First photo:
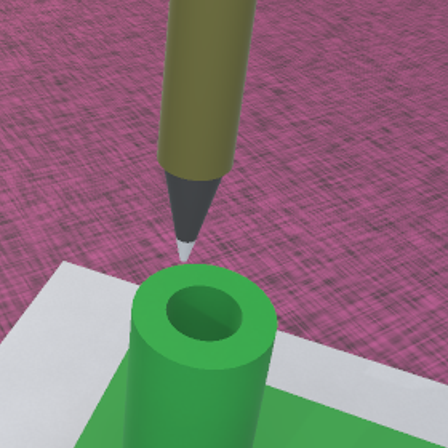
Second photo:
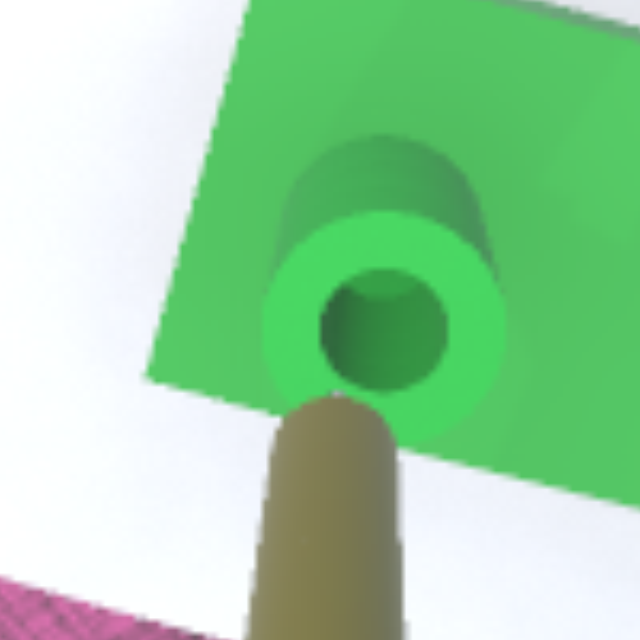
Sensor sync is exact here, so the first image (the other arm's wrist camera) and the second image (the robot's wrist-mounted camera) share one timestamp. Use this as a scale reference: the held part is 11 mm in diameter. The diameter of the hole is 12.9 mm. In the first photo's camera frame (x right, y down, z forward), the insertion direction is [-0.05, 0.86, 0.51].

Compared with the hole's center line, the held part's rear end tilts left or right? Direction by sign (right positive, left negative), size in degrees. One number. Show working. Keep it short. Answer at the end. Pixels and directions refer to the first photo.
Leading end at [183, 259]
30 mm back along its center line: [202, 89]
If it were straight, that would be at [202, 89]
The difference has a component of 0.2 px right
At about 7.42 px/mm, that's 0.2 / 7.42 = 0.0 mm
Its rear end leans asin(0.0 / 30) = 0° that way
Answer: 0
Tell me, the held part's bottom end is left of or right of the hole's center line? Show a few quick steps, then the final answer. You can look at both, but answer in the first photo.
Leading end at [183, 259], hole at [204, 312]
Gap along the axis ≈ 13.3 mm
Pushed straight in, it lands at [176, 321]
Its miss has a component of 26.2 px left
Scale that way ≈ 6.05 px/mm
Offset = 26.2 / 6.05 = 4.3 mm
Answer: left
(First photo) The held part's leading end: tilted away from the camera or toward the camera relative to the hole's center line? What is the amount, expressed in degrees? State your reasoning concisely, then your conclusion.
If it were straight, the held part would be seen about 50° from end-on
It's seen about 49° from end-on
Its rear end leans 50 - 49 = 1° toward the camera, so its leading end points away from the camera
Answer: 1° away
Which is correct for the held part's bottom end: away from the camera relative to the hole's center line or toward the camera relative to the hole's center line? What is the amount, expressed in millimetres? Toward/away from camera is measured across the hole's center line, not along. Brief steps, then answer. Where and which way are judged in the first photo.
The first photo: leading end at [183, 259], hole at [204, 312]
The second photo: leading end at [337, 395], hole at [384, 331]
Let g be the gap along the axis, d the offset away from the first photo's camera, and s the offset to the right in the first photo
s ≈ -4.3 mm
In the first photo it looks 7.4 mm out along the axis: 0.72 g + 0.69 d + 0.02 s = 7.4
In the second photo it looks 6.0 mm out along the axis: 0.25 g - 0.97 d + 0.06 s = 6.0
Solving: g = 13.3 mm, d = -3.0 mm
Answer: 3.0 mm toward
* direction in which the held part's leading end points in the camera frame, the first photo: [-0.05, 0.86, 0.51]
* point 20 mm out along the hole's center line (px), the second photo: [385, 385]
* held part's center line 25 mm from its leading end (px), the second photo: [333, 478]
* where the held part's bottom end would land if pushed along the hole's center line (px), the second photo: [339, 358]
